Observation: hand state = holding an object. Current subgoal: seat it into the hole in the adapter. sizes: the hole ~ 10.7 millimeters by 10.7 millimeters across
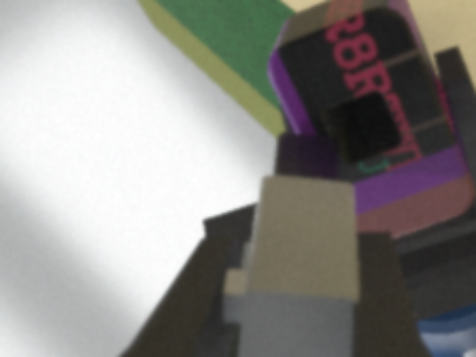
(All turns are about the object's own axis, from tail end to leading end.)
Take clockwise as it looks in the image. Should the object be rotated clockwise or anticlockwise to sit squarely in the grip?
anticlockwise

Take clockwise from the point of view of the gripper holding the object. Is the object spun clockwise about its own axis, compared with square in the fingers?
yes
